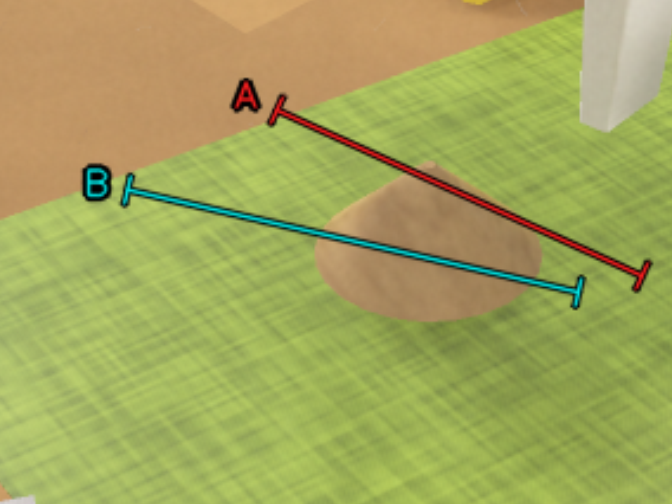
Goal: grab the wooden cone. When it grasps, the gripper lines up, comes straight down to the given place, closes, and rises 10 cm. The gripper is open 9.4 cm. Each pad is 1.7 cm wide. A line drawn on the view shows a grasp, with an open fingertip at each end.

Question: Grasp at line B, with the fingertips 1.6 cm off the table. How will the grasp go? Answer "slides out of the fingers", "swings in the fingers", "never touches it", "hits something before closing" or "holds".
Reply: never touches it
